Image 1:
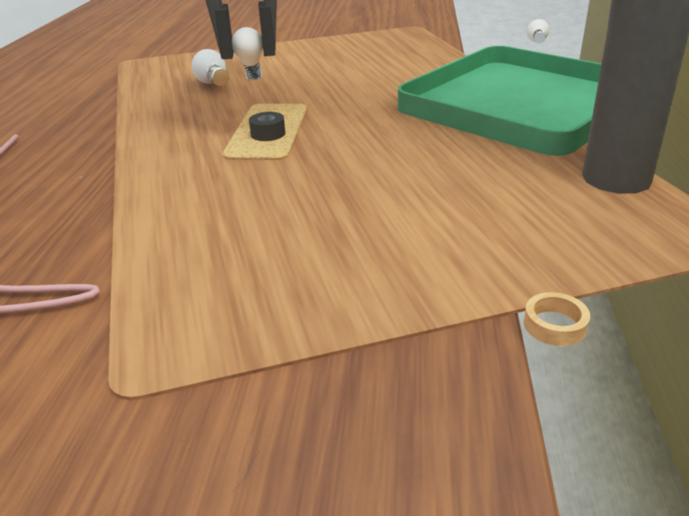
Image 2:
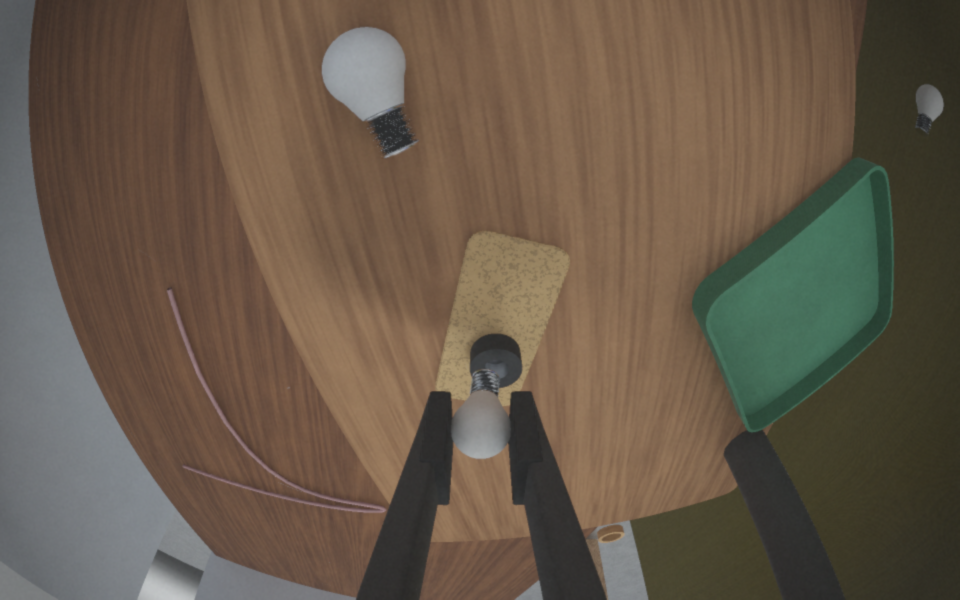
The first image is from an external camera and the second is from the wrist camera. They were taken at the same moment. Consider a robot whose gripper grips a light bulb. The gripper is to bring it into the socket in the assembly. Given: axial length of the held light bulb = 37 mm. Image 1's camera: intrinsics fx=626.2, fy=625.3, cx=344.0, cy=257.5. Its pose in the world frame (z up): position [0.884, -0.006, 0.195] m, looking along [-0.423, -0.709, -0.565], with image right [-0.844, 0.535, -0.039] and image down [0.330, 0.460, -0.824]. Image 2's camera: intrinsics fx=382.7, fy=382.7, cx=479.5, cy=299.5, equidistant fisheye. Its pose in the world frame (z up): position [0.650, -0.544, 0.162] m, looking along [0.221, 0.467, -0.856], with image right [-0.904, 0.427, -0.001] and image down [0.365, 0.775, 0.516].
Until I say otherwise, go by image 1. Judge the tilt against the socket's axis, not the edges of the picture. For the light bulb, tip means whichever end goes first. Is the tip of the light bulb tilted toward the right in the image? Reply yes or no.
yes
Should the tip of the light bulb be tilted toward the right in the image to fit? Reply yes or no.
no
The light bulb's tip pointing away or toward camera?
away
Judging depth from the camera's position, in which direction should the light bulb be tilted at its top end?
Away from the camera's position
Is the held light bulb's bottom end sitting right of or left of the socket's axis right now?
Left
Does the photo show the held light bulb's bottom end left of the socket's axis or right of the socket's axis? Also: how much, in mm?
5 mm left
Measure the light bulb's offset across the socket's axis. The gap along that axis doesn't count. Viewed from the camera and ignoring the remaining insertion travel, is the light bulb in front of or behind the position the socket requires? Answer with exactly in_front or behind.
behind
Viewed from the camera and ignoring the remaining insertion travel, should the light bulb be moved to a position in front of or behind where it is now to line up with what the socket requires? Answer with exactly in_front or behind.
in_front
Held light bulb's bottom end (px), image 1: (254, 77)
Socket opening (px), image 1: (266, 118)
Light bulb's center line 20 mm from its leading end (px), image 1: (249, 51)
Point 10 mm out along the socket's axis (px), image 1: (264, 105)
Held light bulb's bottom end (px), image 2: (485, 377)
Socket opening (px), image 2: (496, 369)
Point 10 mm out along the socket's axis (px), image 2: (496, 383)
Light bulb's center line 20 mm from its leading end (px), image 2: (482, 415)
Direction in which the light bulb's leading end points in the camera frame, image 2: [0.08, -0.62, 0.78]
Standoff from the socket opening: 26 mm
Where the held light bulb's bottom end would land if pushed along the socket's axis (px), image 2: (485, 340)
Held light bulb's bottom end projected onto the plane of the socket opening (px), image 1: (258, 109)
